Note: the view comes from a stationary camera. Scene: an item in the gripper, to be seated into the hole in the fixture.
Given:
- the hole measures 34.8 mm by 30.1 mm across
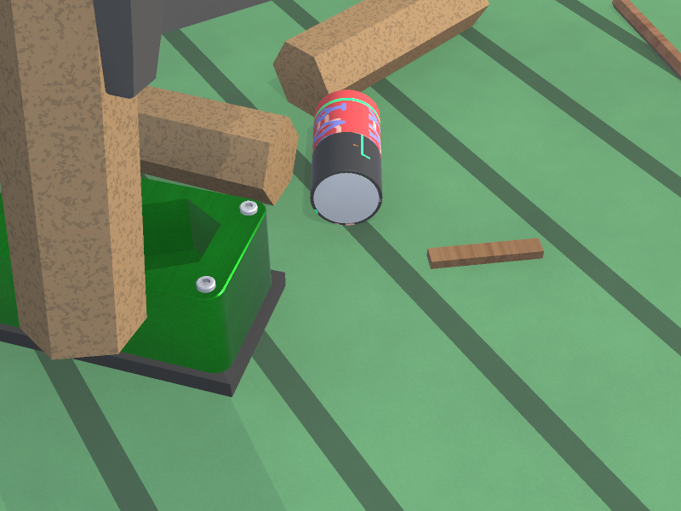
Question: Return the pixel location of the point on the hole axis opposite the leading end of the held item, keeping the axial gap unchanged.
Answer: [163, 225]

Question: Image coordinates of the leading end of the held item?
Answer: [84, 322]

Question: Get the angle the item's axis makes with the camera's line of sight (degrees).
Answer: 52.2°

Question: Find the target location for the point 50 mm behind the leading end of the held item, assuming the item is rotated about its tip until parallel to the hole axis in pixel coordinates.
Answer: [46, 181]

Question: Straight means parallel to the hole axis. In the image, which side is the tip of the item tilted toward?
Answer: Left

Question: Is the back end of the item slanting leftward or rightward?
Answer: It slants rightward.

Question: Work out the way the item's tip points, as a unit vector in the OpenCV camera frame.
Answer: [-0.07, 0.83, 0.56]

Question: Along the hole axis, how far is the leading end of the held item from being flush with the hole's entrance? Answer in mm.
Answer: 3 mm

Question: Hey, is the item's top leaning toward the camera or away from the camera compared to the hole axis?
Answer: away

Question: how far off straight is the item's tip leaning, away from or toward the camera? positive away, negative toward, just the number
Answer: -7.7°

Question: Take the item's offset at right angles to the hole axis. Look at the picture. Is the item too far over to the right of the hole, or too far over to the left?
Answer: left

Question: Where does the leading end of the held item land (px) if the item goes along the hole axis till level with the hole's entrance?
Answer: [86, 330]

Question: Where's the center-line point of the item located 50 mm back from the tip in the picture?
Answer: [70, 163]

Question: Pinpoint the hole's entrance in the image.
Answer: [164, 233]

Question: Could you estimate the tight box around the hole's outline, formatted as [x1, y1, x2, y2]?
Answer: [110, 199, 218, 270]

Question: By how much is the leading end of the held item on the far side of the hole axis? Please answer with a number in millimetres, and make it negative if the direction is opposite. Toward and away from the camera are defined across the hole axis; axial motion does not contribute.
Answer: -33

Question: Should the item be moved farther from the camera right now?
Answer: Yes
